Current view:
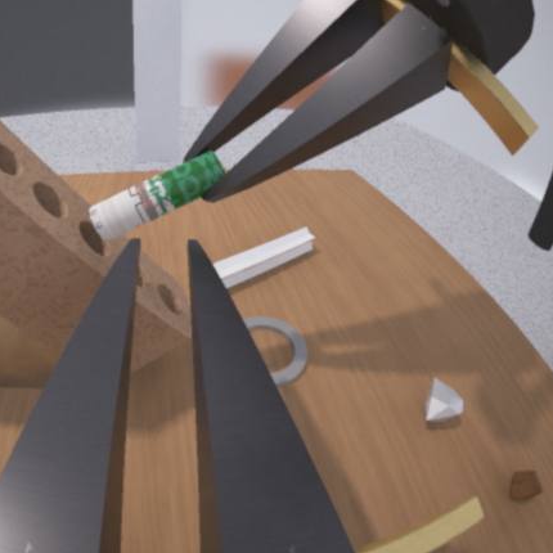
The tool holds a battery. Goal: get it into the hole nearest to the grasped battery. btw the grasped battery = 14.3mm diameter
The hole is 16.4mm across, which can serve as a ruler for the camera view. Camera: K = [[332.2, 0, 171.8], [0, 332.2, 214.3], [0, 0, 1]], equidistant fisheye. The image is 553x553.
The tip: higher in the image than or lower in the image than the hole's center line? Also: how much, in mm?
higher, 3.0 mm

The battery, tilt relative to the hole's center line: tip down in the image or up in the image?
up

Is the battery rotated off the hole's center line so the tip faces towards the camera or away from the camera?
towards

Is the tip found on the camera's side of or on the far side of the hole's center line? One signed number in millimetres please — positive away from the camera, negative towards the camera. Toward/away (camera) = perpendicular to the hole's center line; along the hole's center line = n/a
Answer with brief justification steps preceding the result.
Tip at (97, 225), hole at (95, 237)
Gap along the axis ≈ 6.2 mm
Pushed straight in, it lands at (86, 234)
Its miss has a component of 4.6 px towards the camera
Scale that way ≈ 1.13 px/mm
Offset = 4.6 / 1.13 = 4.1 mm
So: -4.1
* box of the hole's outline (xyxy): [79, 221, 109, 255]
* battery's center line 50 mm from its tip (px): (219, 167)
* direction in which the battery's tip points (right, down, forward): [-0.90, 0.43, -0.01]
